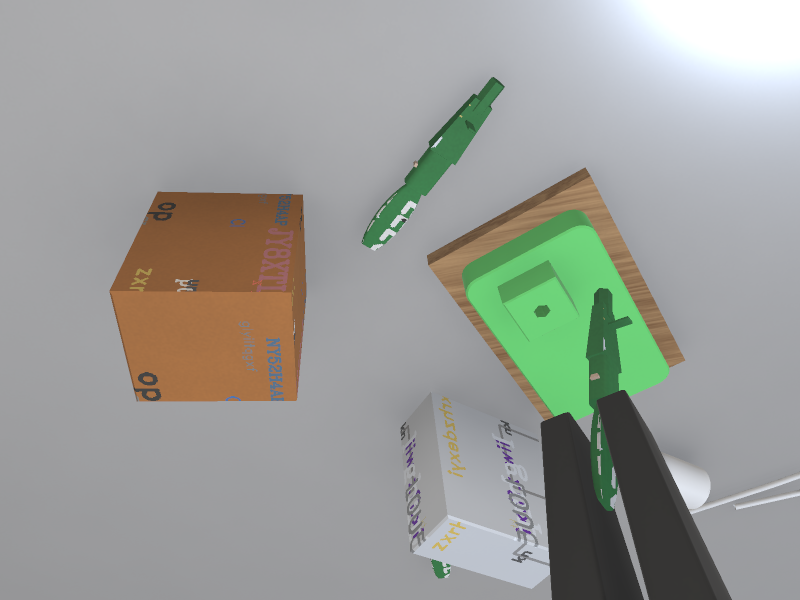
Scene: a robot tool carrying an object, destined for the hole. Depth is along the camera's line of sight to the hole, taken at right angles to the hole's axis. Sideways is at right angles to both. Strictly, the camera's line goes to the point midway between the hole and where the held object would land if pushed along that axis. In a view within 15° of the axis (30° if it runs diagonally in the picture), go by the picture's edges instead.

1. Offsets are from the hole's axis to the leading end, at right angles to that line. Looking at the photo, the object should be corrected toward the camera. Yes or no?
No

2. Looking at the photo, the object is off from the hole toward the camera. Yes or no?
Yes

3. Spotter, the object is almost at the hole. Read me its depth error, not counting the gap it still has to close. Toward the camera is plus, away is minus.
+8 mm

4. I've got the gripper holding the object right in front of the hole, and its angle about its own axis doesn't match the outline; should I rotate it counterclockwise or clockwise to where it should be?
Rotate it 7.1° clockwise.

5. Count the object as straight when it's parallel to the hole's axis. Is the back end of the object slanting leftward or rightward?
It slants leftward.

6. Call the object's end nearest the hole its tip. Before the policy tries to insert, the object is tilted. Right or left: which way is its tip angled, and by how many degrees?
Right, 17.4 degrees

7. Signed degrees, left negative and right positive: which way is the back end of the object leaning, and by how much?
-17.4°

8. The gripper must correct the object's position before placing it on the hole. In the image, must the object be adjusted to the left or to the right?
To the left

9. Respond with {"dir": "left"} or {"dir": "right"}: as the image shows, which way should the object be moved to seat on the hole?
{"dir": "left"}

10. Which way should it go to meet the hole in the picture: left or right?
Left

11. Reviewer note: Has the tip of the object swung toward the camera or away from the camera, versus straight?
The tip has swung 1.5° toward the camera.
